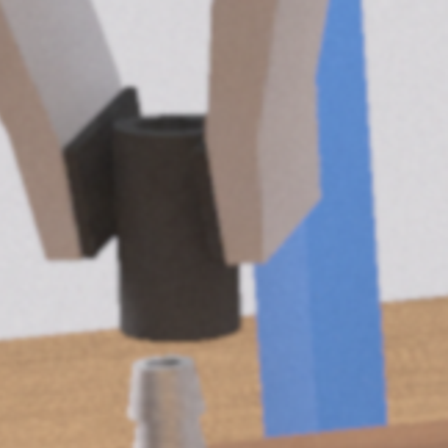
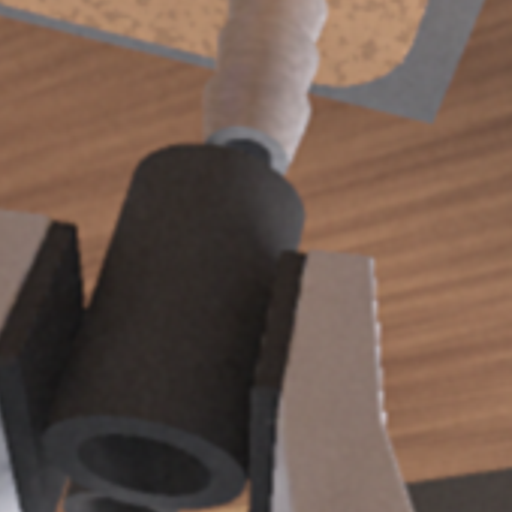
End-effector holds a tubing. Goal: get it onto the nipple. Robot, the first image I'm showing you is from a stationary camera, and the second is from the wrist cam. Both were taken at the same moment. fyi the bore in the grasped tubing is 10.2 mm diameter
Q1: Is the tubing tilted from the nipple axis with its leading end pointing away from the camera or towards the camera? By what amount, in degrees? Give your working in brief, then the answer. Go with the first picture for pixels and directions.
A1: Leading end at (180, 330)
20 mm back along its center line: (176, 173)
If it were straight, that would be at (169, 173)
The difference has a component of 0.5 px towards the camera
At about 1.37 px/mm, that's 0.5 / 1.37 = 0.4 mm
Its rear end leans asin(0.4 / 20) = 1° that way, so its leading end points away from the camera
So: away, 1°
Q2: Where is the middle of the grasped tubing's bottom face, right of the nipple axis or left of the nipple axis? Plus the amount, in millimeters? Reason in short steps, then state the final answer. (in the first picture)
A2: Leading end at (180, 330), nipple at (163, 362)
Gap along the axis ≈ 3.8 mm
Pushed straight on, it lands at (182, 359)
Its miss has a component of 19.2 px right
Scale that way ≈ 7.95 px/mm
Offset = 19.2 / 7.95 = 2.4 mm
So: right, 2.4 mm
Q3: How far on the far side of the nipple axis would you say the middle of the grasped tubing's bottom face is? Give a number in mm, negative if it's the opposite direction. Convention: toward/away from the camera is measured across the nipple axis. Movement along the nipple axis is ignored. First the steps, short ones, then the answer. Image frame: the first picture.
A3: The first picture: leading end at (180, 330), nipple at (163, 362)
The second picture: leading end at (219, 200), nipple at (245, 156)
Let g be the gap along the axis, d the offset away from the first picture's camera, and s the offset to the right in the first picture
s ≈ 2.4 mm
In the first picture it looks 3.9 mm out along the axis: 0.98 g + 0.21 d = 3.9
In the second picture it looks -1.5 mm across the axis (right is positive): 0.55 d - 0.83 s = -1.5
Solving: g = 3.8 mm, d = 0.9 mm
So: 0.9
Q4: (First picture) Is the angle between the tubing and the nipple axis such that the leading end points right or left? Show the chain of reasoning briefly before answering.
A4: Leading end at (180, 330)
20 mm back along its center line: (176, 173)
If it were straight, that would be at (169, 173)
The difference has a component of 6.8 px right
At about 8.03 px/mm, that's 6.8 / 8.03 = 0.8 mm
Its rear end leans asin(0.8 / 20) = 2° that way, so its leading end points left
So: left
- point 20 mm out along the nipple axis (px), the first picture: (152, 206)
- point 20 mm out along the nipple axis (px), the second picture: (206, 345)
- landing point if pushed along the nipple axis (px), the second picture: (226, 168)
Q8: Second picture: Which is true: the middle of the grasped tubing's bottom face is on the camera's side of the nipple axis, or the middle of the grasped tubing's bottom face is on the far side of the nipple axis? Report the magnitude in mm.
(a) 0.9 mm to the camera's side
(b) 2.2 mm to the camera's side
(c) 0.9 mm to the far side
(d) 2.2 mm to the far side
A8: d
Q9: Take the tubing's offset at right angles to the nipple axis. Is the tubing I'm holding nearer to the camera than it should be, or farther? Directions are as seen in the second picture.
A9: It's farther than it should be.
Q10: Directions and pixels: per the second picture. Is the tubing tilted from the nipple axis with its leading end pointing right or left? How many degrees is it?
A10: right, 3°
